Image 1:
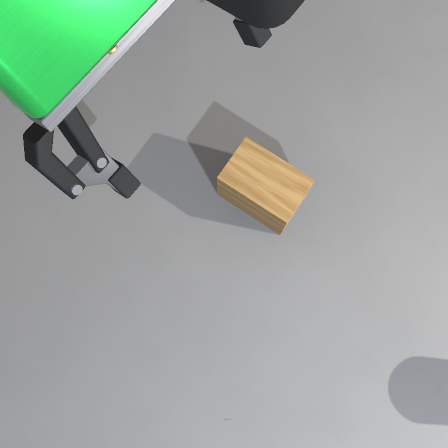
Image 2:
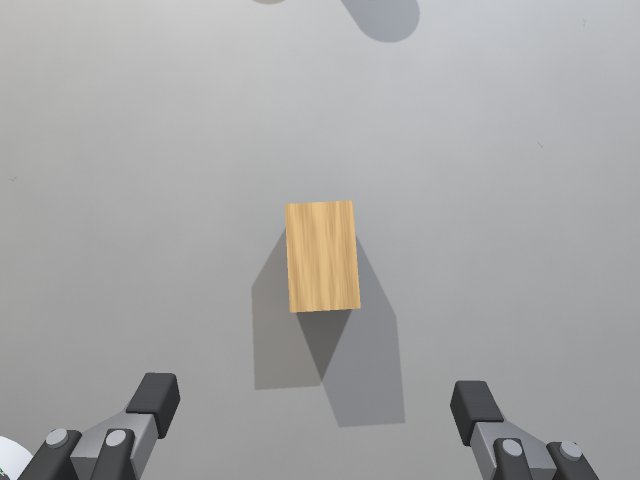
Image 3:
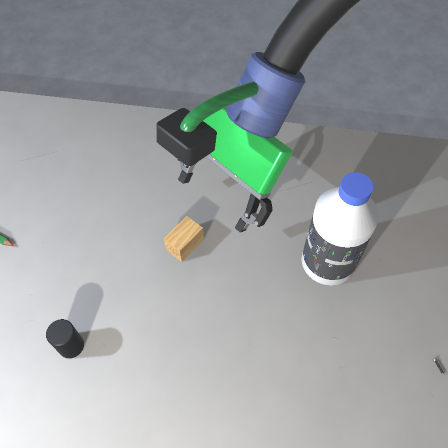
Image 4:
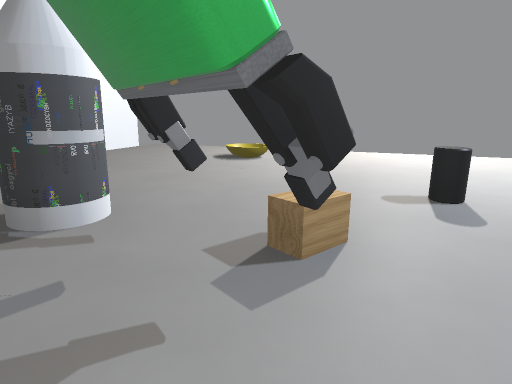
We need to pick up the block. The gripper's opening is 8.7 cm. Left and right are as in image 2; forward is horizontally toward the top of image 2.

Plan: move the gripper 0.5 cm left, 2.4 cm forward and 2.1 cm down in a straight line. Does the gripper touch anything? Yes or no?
No
